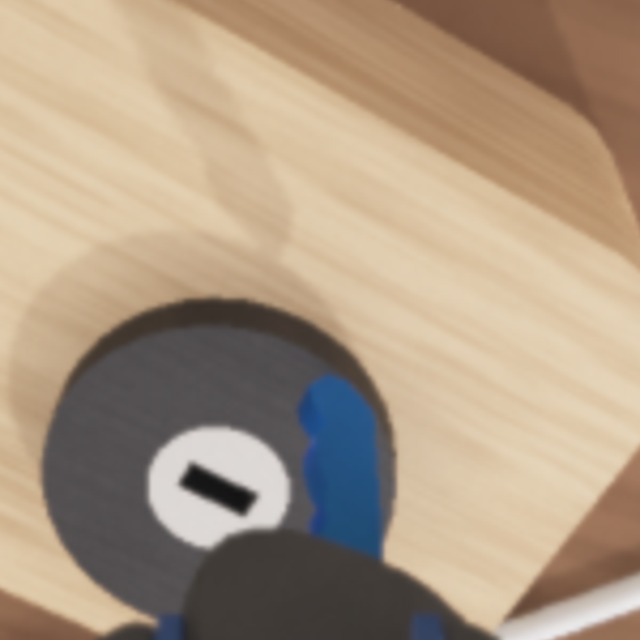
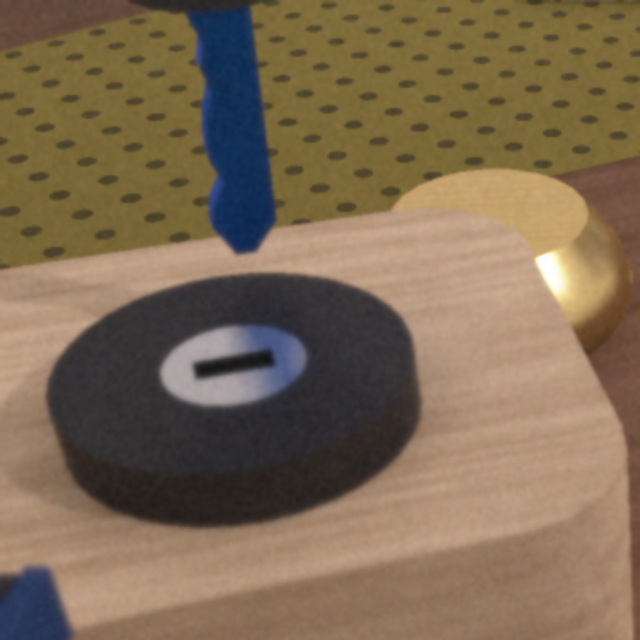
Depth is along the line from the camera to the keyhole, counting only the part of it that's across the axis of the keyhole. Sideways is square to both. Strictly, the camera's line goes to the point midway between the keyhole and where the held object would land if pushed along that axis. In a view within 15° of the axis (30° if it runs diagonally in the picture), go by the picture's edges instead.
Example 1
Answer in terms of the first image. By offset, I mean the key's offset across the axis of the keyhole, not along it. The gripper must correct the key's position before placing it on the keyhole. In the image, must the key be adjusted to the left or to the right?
To the left

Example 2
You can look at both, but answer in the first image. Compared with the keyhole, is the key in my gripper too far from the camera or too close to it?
It's too close to the camera.

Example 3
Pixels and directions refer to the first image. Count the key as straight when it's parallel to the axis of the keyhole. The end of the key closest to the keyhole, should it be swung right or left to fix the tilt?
It should be swung right.

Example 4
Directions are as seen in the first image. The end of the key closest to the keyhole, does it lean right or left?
It leans left.

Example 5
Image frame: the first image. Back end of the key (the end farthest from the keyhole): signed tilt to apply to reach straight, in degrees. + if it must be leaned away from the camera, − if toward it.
-3°

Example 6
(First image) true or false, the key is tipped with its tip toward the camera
true

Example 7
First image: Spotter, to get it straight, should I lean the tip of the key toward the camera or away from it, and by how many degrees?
Away from the camera, 3°

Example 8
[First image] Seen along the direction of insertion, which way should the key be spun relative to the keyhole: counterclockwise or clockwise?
It should be spun clockwise.
